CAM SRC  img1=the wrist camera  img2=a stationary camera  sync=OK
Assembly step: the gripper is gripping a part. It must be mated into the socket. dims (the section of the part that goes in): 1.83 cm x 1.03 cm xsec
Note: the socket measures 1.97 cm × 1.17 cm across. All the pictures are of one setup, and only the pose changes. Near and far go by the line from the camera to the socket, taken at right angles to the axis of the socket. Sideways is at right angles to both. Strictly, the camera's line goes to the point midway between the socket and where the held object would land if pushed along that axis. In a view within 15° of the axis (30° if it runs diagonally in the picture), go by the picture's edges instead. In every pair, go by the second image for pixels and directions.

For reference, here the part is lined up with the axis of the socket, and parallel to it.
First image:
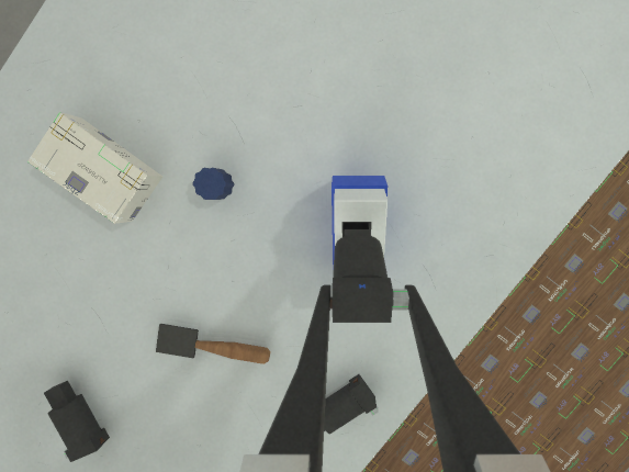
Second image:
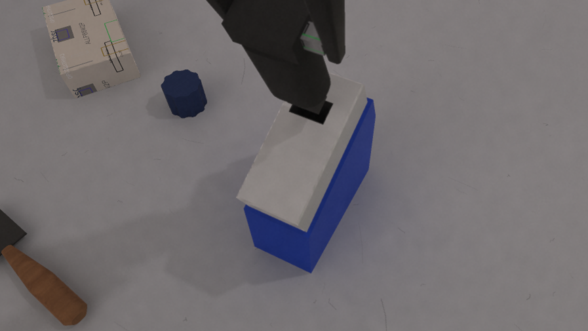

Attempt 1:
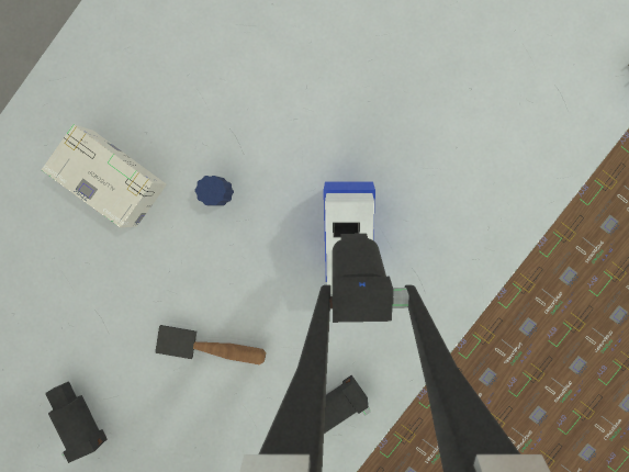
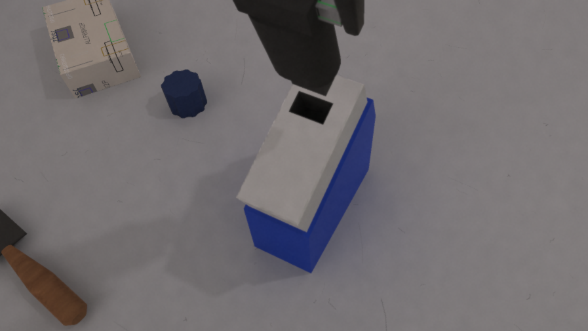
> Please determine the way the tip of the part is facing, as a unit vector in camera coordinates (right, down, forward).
[0.15, 0.23, 0.96]

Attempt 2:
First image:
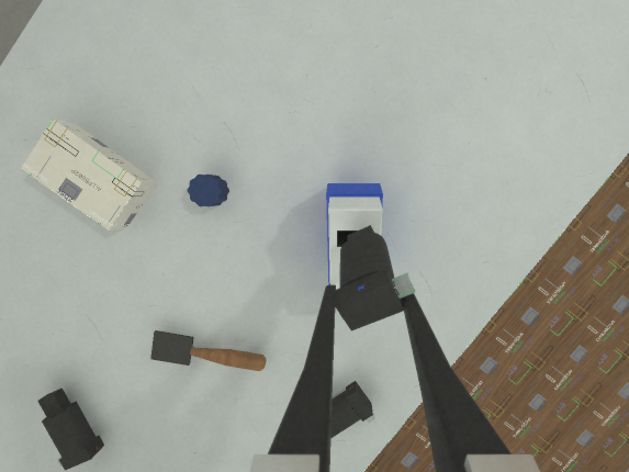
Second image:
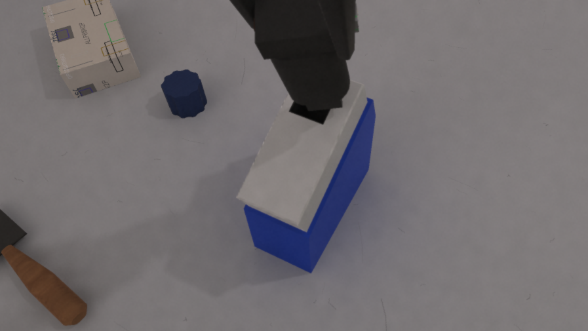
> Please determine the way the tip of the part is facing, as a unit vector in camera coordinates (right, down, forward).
[0.17, 0.24, 0.95]

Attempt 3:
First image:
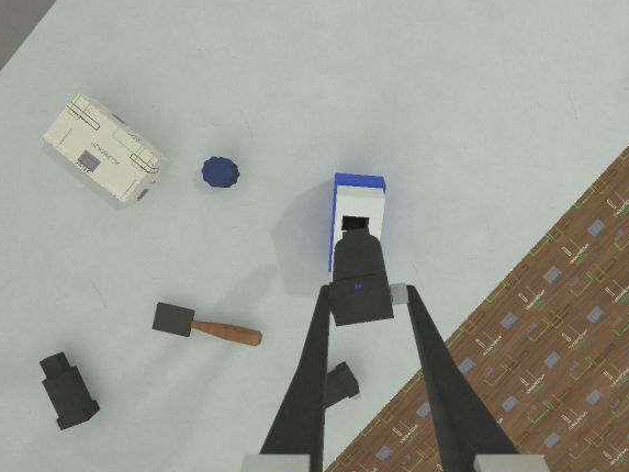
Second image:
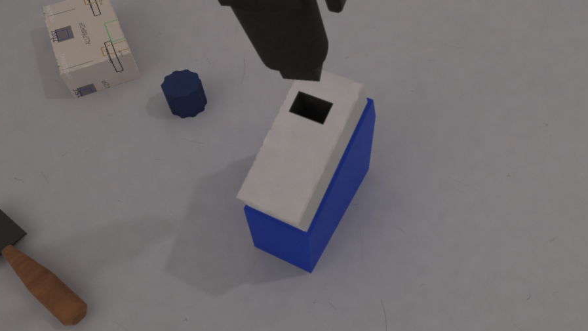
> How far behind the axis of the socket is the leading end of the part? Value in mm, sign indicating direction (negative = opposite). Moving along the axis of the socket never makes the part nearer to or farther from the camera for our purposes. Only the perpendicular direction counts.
4.2
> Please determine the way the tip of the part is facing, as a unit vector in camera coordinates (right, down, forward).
[0.18, 0.24, 0.95]

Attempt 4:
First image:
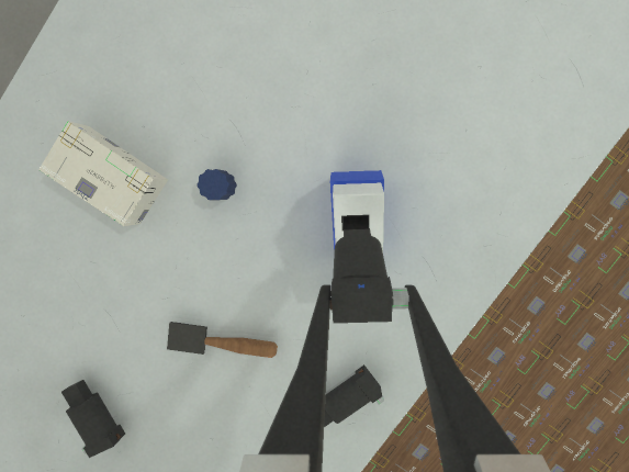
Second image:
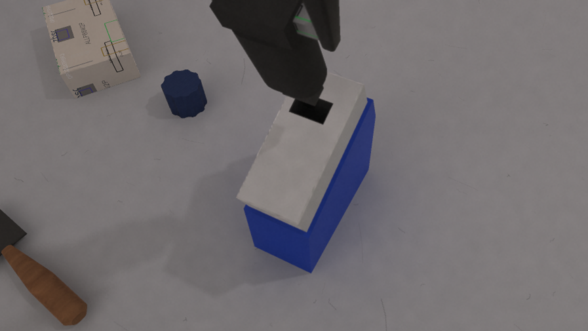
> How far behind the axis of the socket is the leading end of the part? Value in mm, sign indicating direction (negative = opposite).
-0.4
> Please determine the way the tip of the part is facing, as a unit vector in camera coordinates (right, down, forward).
[0.18, 0.24, 0.95]
